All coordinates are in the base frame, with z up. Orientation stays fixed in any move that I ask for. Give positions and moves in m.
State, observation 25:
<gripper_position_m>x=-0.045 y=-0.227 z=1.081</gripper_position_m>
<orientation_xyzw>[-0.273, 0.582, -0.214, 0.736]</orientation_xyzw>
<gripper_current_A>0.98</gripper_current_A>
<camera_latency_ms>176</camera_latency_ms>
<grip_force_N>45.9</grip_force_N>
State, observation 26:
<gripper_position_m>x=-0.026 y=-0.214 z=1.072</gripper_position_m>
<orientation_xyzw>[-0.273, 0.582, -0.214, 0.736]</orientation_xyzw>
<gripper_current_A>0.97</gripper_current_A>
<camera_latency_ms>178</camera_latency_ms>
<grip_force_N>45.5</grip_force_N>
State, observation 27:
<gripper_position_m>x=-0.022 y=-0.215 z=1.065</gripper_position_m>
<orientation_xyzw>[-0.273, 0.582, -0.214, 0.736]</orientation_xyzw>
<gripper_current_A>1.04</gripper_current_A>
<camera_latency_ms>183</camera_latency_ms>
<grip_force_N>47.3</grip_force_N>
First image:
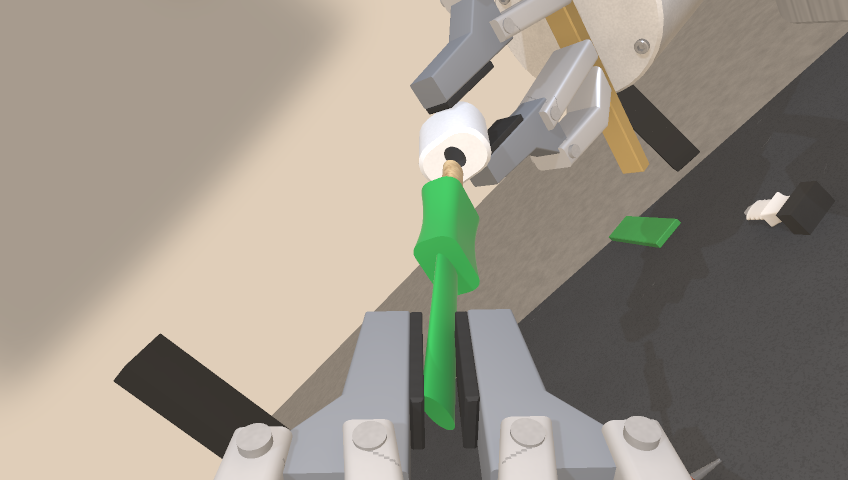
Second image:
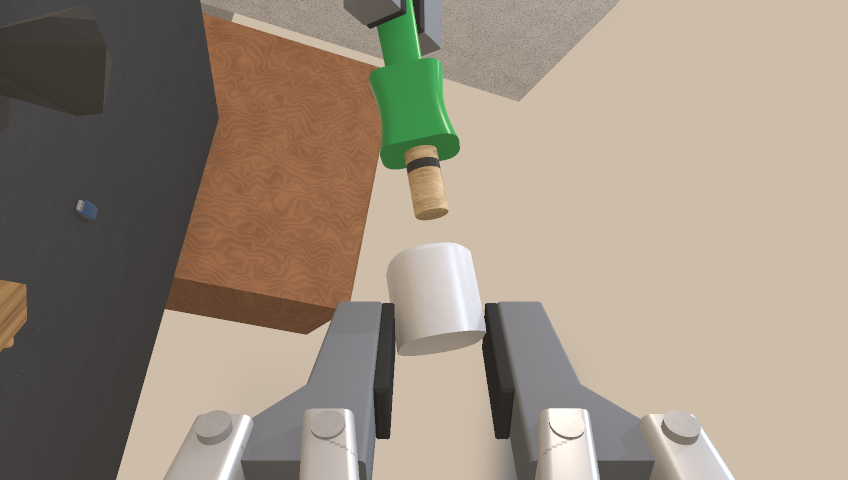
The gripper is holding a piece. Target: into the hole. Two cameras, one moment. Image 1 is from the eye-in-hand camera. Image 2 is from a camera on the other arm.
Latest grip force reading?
47.3 N
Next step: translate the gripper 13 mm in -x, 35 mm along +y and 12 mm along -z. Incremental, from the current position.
x=-0.013 y=0.035 z=-0.012
